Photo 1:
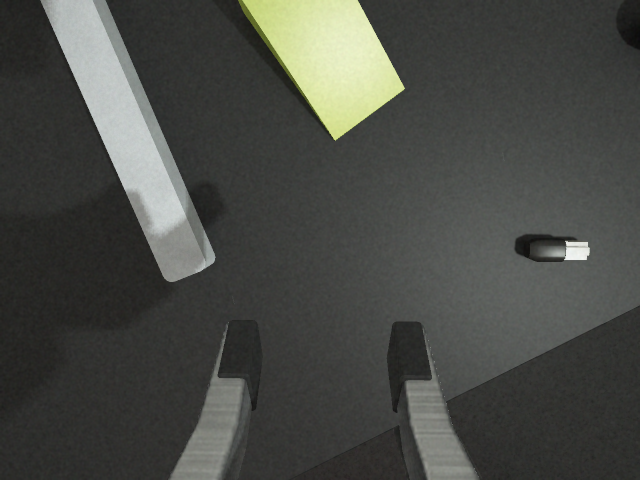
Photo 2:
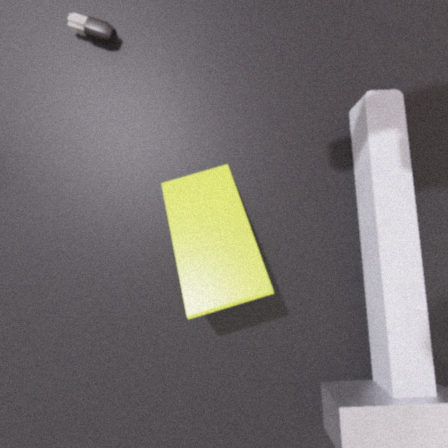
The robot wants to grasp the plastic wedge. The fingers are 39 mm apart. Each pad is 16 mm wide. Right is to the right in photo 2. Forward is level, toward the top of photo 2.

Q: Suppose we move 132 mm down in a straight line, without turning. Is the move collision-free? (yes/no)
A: yes
